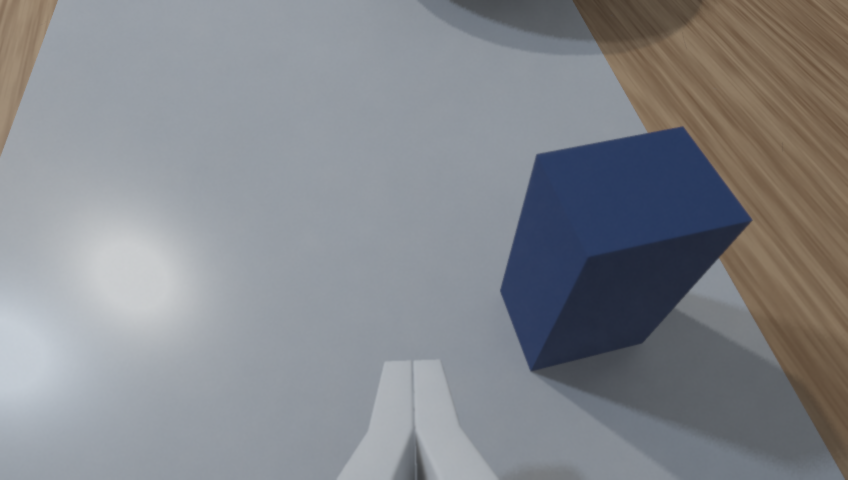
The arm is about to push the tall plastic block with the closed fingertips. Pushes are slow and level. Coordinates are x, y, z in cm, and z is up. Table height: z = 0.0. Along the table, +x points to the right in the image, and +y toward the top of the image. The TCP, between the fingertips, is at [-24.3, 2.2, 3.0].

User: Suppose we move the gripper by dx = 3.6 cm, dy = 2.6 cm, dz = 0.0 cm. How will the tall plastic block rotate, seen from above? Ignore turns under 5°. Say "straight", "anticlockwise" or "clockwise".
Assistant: straight

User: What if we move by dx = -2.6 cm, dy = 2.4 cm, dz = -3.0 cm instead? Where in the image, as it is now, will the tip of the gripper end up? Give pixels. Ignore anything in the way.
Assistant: [327, 340]
